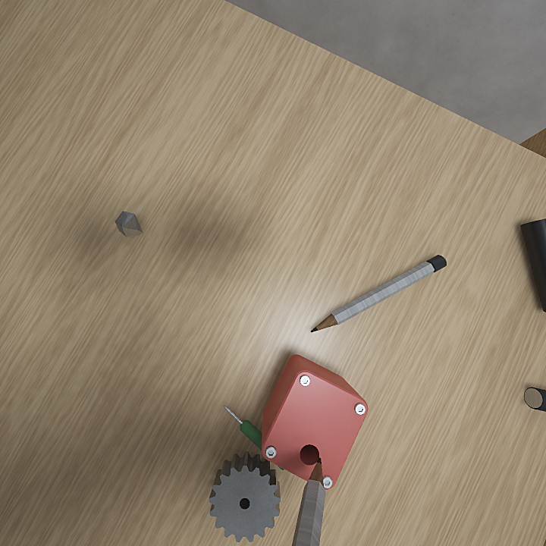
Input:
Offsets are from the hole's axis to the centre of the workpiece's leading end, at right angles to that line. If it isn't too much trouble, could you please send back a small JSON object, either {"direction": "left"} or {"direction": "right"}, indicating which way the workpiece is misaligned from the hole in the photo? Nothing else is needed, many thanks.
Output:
{"direction": "right"}

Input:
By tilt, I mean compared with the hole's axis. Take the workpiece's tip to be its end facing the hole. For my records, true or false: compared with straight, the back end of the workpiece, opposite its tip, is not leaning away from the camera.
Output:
False

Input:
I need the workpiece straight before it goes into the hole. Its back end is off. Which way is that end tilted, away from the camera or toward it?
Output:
Away from the camera.

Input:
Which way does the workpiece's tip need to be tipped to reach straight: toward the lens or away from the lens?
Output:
Away from the lens, by 5°.

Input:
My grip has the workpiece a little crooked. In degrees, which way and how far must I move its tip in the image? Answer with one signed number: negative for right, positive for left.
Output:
20°

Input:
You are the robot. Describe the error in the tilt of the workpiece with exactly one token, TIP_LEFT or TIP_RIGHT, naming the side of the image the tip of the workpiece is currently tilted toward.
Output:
TIP_RIGHT
